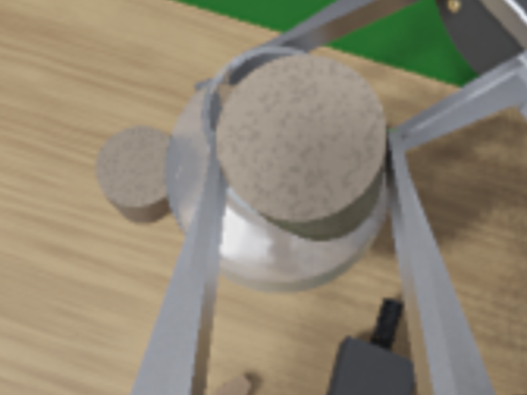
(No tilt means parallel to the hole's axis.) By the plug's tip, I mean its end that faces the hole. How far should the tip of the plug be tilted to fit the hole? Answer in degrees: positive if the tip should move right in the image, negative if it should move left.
-7.5°
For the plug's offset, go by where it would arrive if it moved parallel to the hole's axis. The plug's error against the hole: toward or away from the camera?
Toward
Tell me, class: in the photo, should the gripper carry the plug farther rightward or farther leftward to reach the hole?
It should carry it farther leftward.
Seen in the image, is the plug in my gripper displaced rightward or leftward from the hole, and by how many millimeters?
Rightward, 11.2 mm
